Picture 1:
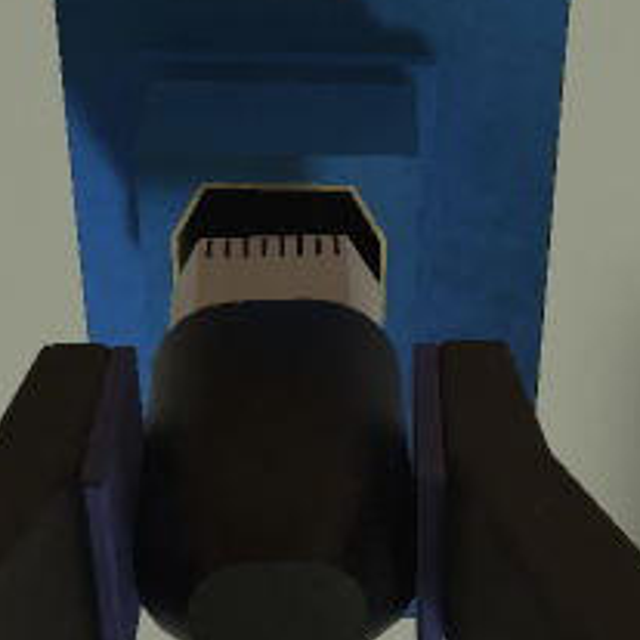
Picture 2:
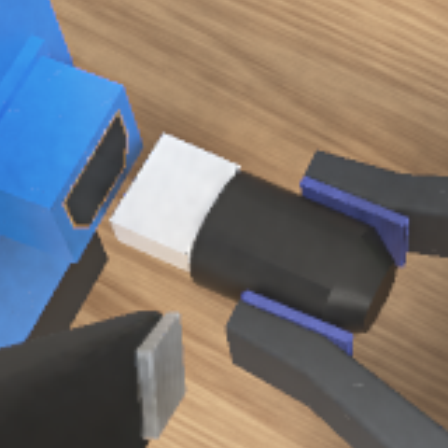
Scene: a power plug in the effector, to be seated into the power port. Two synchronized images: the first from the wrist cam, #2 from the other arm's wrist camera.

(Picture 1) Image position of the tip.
(276, 297)

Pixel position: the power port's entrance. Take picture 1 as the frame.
(279, 251)

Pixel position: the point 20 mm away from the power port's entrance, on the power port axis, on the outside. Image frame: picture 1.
(269, 364)

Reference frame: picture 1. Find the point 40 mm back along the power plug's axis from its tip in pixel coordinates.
(277, 565)

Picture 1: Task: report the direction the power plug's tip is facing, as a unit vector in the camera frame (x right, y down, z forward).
[-0.06, -0.61, 0.79]

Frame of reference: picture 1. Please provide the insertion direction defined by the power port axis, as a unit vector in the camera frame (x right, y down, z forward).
[-0.02, -0.62, 0.79]

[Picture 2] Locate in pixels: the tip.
(142, 193)

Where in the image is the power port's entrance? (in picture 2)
(99, 176)

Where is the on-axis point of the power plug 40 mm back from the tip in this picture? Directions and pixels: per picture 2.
(347, 283)

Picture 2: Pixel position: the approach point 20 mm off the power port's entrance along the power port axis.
(201, 215)

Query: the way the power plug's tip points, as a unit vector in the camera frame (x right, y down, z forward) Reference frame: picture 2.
[-0.90, -0.40, 0.16]

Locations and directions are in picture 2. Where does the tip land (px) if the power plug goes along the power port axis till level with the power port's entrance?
(99, 176)

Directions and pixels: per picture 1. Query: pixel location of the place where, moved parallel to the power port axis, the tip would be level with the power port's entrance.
(280, 251)

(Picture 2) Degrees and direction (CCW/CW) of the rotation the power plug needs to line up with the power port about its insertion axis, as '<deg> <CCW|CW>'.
2 CW

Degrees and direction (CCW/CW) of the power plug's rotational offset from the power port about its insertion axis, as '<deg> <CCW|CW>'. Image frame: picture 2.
2 CCW

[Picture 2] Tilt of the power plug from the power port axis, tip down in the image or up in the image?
up
